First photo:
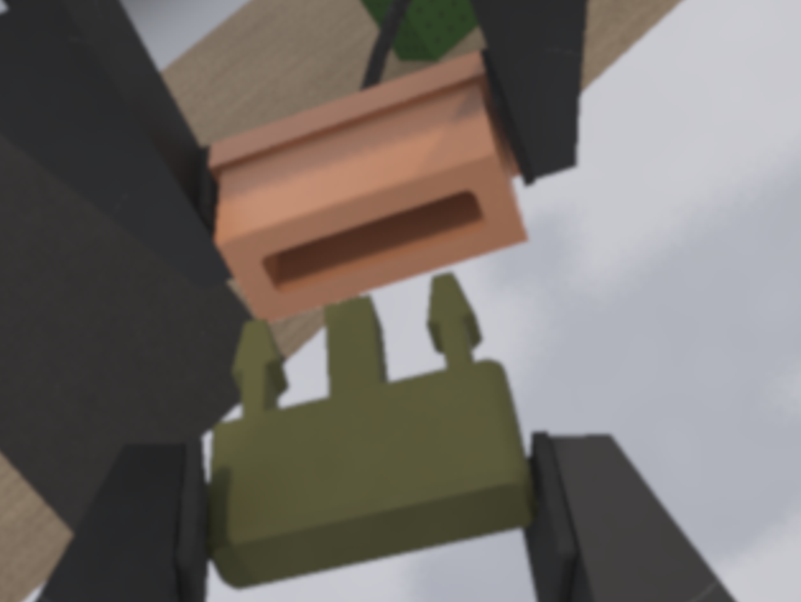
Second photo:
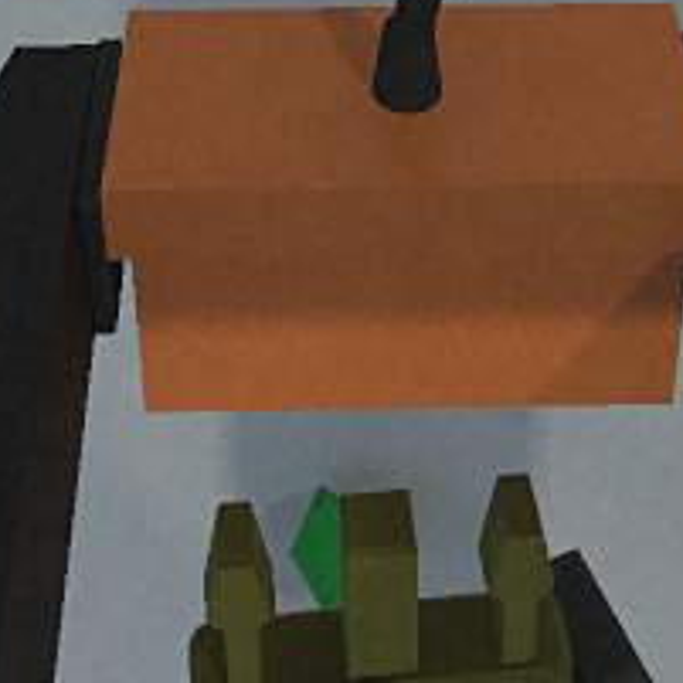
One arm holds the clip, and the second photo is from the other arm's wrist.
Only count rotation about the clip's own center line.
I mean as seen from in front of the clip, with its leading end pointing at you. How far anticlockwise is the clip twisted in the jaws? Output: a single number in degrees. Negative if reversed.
-16
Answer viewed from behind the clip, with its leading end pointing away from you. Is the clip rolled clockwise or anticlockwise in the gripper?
Anticlockwise
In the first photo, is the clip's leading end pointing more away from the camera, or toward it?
Away
